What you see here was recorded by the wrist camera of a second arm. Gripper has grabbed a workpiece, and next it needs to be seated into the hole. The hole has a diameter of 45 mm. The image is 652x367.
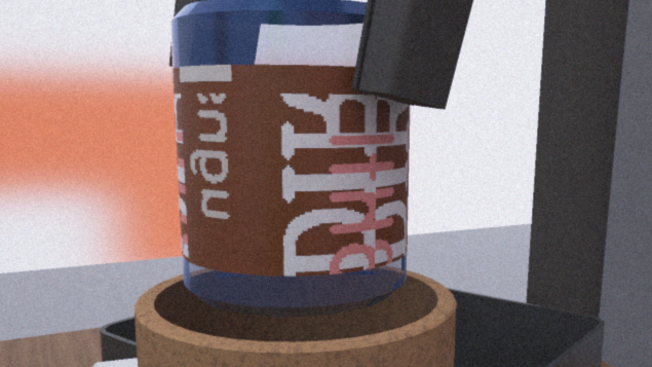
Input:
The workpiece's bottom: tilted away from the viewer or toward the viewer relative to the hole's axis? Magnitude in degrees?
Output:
0.1 degrees away

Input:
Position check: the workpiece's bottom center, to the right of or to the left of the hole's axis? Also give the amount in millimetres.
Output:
0.3 mm left

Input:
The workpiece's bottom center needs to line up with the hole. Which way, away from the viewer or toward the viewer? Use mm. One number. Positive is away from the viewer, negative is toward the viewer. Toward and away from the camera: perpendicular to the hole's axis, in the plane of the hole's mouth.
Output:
-3.7

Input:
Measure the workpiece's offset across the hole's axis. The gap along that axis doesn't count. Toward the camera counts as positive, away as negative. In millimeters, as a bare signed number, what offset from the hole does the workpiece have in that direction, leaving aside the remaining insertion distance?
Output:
-3.7

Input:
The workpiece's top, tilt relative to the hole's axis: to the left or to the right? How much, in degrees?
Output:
0.2 degrees left

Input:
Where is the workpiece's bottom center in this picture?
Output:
[296, 286]

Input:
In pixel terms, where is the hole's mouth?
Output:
[298, 293]

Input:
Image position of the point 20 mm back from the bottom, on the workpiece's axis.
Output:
[295, 166]

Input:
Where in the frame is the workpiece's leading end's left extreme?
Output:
[198, 288]

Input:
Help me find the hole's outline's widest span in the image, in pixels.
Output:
283

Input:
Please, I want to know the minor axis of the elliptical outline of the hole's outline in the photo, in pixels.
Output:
80

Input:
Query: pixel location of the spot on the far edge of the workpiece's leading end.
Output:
[296, 263]

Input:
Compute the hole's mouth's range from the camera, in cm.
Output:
10.8 cm

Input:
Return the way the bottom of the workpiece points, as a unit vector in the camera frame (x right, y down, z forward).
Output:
[-0.01, 0.98, 0.20]

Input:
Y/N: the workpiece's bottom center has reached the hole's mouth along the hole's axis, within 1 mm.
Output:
yes

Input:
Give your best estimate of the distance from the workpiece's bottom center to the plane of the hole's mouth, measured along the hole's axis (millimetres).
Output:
0.2

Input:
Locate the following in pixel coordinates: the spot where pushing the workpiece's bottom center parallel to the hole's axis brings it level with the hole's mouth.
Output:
[297, 287]

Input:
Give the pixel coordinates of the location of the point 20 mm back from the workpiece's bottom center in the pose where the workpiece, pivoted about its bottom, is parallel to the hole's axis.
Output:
[295, 166]

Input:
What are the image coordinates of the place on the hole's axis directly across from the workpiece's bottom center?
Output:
[298, 292]

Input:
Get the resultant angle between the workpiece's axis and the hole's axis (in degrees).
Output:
0.2
